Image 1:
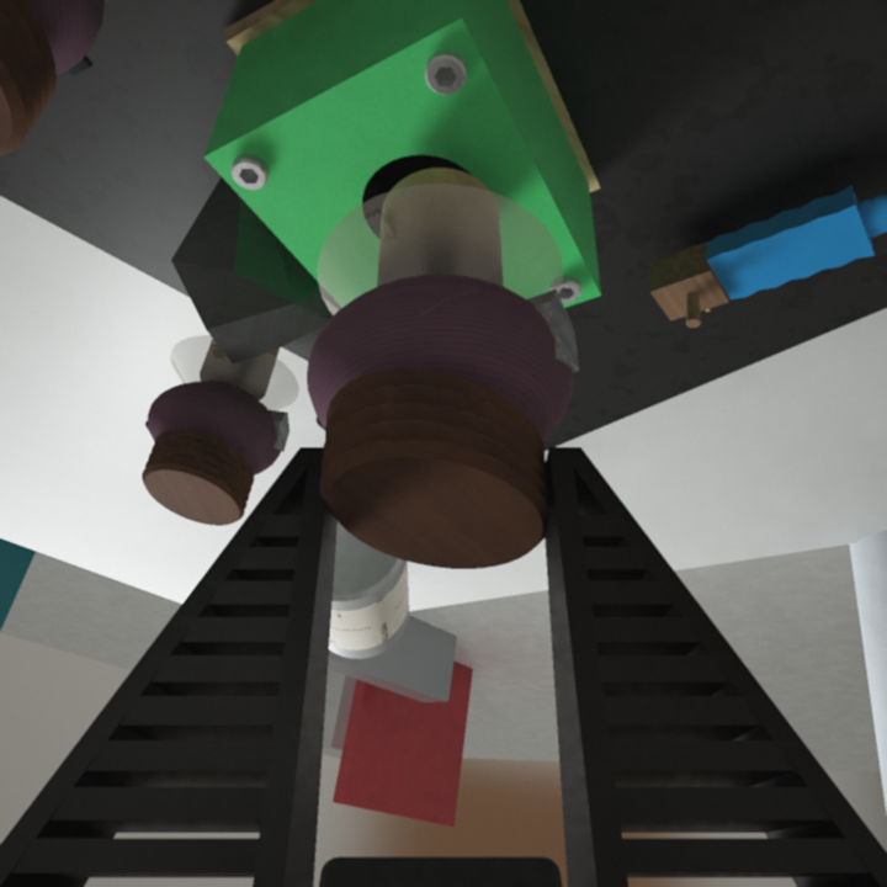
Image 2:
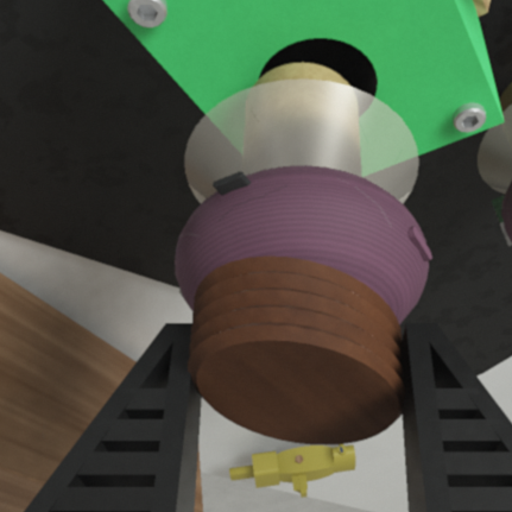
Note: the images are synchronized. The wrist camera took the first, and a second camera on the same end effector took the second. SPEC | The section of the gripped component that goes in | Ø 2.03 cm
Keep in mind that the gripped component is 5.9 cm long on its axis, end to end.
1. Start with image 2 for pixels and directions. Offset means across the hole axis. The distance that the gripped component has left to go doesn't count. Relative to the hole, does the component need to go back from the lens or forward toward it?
Forward toward the lens, 1.1 mm.

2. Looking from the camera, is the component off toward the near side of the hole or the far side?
Far side

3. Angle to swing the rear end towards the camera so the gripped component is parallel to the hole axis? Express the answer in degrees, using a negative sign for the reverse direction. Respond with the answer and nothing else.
-1.6

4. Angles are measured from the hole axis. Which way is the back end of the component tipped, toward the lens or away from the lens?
Toward the lens

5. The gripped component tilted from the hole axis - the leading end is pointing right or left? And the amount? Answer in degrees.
Right, 2.1 degrees

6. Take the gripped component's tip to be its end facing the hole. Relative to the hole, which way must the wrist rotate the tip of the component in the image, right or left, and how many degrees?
Left, 2.1 degrees
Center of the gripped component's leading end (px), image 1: [440, 214]
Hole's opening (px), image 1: [423, 208]
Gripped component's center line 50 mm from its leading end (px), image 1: [440, 464]
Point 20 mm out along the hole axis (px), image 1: [417, 290]
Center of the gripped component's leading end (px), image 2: [301, 106]
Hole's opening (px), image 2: [317, 88]
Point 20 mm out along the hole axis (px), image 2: [323, 172]
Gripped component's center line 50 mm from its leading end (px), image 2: [301, 346]
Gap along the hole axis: 3.1 mm
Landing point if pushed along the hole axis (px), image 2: [301, 94]
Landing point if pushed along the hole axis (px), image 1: [440, 203]
